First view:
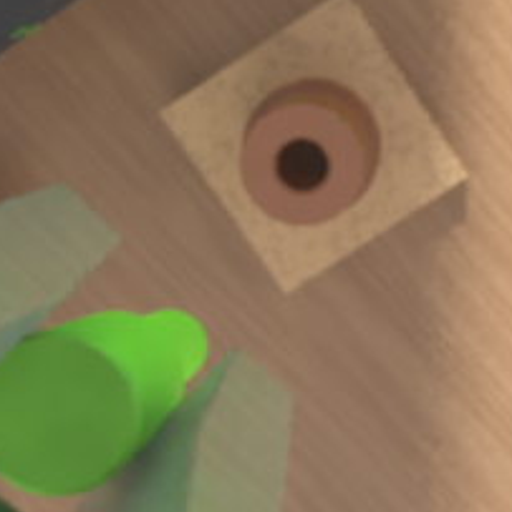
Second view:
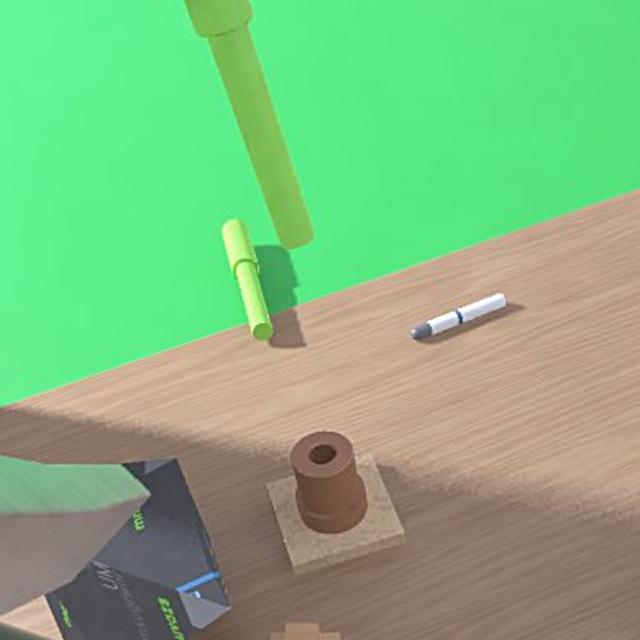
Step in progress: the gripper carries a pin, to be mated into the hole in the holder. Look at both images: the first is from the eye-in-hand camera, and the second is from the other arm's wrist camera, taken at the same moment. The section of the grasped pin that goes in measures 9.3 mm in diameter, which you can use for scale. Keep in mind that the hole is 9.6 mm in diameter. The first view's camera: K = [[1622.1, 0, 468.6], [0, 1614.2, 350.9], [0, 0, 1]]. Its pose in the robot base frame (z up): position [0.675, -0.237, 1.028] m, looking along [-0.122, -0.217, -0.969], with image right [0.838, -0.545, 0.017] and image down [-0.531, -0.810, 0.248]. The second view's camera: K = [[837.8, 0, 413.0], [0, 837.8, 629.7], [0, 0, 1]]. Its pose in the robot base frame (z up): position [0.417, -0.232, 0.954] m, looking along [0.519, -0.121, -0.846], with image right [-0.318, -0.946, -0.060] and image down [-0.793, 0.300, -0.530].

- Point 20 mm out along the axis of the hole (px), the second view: [312, 410]
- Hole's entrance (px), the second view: [321, 453]
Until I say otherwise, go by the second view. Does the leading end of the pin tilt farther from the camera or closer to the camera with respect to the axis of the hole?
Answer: Closer
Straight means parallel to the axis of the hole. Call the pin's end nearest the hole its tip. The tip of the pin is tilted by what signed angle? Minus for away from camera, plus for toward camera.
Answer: +7.6°
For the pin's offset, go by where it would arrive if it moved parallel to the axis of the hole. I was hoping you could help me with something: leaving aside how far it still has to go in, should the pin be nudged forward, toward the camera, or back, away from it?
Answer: back
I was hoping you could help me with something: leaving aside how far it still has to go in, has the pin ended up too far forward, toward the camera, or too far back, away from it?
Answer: forward
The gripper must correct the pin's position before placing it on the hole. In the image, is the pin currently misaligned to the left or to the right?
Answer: To the right
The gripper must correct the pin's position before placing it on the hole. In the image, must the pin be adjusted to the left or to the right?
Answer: To the left
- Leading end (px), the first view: [169, 346]
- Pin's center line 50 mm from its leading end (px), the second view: [220, 11]
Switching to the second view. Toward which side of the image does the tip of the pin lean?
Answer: Right
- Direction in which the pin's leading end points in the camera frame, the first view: [-0.07, -0.07, 0.99]
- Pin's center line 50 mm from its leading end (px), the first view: [113, 379]
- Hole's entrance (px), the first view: [301, 165]
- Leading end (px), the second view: [297, 239]
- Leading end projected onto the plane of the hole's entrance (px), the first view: [250, 225]
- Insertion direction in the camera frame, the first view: [-0.02, -0.25, 0.97]
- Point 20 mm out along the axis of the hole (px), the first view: [291, 181]
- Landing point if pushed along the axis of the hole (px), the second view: [343, 477]
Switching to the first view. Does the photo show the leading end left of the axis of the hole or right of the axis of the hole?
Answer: Left
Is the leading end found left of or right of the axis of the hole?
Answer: Left
